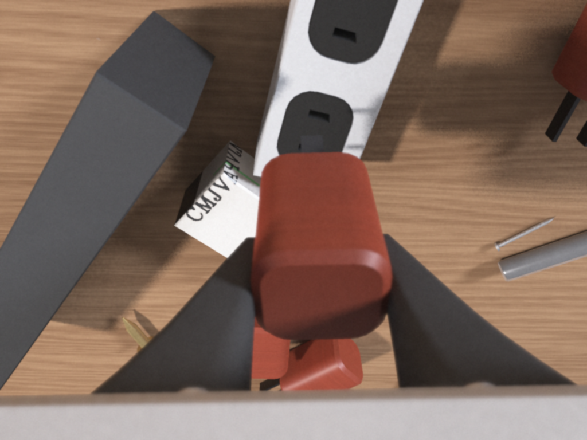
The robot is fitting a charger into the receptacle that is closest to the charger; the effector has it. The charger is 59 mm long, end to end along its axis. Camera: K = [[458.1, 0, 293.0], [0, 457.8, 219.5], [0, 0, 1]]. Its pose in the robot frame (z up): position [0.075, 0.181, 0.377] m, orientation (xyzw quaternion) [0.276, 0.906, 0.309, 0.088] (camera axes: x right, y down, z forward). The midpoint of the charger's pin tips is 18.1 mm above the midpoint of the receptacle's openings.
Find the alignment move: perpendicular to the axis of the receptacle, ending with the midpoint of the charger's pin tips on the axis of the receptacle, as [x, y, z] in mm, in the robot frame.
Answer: [-0.6, 2.2, 0.0]

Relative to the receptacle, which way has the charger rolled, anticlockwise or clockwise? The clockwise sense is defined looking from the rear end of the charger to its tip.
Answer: anticlockwise

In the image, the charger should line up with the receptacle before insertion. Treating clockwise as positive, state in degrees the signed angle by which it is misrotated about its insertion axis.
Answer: -16.5°

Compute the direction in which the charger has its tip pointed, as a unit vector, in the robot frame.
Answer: [-0.01, 0.00, -1.00]

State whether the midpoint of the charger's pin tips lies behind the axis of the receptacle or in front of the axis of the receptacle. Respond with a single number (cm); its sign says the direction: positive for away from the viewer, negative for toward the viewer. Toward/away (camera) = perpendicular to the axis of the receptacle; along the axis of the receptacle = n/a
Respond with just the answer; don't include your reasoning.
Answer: -0.17

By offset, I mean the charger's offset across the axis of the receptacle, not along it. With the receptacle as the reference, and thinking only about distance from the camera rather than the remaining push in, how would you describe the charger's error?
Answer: Closer to the camera than the target

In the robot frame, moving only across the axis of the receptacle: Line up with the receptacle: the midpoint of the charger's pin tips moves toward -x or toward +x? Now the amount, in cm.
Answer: 0.06 cm -x

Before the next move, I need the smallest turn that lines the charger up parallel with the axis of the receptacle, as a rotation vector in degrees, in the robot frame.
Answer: [0, -1, 0]

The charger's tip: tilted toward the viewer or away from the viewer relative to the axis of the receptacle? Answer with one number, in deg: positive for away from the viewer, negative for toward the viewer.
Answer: -0.5

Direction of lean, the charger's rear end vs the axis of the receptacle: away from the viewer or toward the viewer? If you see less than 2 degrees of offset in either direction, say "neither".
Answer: neither

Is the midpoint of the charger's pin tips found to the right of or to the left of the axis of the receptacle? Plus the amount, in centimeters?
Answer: 0.16 cm left

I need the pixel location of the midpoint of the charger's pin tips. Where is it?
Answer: (311, 156)

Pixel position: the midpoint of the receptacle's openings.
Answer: (314, 133)

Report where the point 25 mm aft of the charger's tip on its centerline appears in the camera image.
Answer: (314, 205)

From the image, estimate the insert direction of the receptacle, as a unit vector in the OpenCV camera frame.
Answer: [-0.01, -0.61, 0.79]

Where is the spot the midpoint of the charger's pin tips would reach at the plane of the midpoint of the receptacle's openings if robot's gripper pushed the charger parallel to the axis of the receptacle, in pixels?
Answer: (309, 129)

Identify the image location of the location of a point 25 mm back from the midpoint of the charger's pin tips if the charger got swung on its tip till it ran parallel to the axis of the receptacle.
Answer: (315, 204)
